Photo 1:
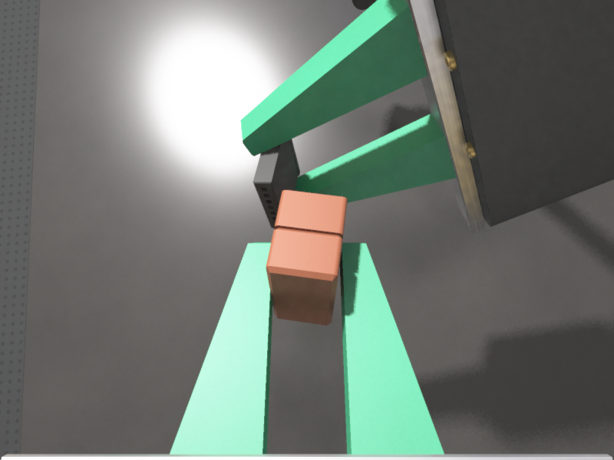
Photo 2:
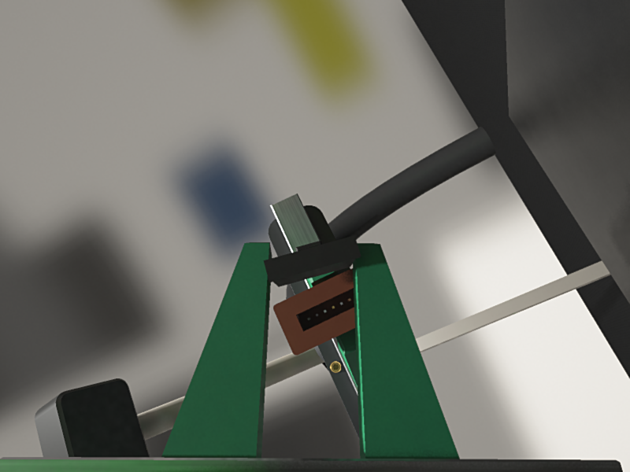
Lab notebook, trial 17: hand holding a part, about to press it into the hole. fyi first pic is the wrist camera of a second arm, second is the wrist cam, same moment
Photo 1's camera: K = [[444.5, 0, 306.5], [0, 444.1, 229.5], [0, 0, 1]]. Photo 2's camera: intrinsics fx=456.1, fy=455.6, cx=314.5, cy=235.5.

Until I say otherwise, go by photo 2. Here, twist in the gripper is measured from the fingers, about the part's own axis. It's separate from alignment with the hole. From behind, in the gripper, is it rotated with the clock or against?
against

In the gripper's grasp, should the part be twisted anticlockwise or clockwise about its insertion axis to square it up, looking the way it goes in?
Clockwise

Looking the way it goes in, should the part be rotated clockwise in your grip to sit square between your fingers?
Yes

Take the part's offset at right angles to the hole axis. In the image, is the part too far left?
Yes

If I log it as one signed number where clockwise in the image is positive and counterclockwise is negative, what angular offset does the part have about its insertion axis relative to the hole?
9°

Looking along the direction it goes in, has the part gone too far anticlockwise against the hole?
No

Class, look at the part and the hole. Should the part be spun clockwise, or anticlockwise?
anticlockwise

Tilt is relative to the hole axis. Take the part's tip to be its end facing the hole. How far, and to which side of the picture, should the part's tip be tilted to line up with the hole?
2° to the right

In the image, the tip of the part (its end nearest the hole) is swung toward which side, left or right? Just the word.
left

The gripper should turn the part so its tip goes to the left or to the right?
So the tip goes to the right.

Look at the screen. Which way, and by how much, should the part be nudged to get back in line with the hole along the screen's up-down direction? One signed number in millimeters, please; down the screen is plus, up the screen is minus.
+12.2 mm
